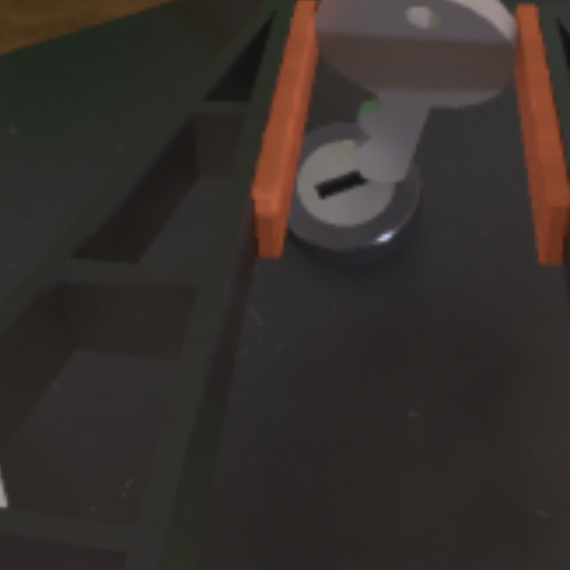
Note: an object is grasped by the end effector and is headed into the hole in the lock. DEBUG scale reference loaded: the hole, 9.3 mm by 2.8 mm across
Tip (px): (374, 174)
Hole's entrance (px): (346, 182)
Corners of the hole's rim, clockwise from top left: (313, 185), (371, 164), (378, 179), (320, 200)
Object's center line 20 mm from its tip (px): (393, 112)
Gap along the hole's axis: 1 mm
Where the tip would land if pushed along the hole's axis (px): (374, 177)

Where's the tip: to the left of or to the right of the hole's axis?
Right

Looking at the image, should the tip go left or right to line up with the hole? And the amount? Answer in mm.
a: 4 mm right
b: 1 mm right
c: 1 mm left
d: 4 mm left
d

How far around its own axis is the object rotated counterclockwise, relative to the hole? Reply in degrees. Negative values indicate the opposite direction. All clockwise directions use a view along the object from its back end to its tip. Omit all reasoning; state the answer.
-35

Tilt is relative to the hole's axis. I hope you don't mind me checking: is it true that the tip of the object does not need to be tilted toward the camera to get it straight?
No

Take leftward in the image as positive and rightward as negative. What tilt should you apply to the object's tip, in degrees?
-10°

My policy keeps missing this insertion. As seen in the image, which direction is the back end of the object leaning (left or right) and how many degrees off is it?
Right, 10 degrees

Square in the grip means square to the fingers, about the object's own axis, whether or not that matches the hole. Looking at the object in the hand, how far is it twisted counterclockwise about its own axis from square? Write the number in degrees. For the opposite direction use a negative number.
-11
